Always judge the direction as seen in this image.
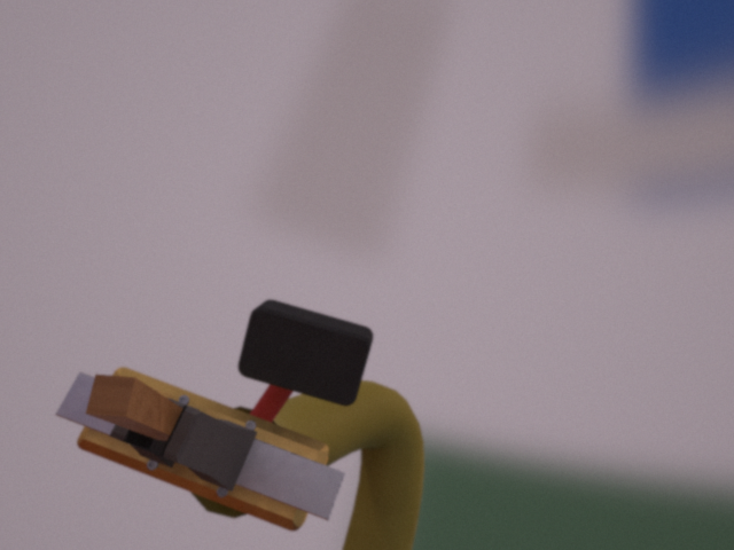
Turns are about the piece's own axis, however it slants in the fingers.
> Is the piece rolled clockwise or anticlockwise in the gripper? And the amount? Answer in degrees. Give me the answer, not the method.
Anticlockwise, 15.8°
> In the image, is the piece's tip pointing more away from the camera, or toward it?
Toward
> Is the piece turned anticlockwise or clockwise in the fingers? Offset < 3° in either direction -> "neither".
Anticlockwise
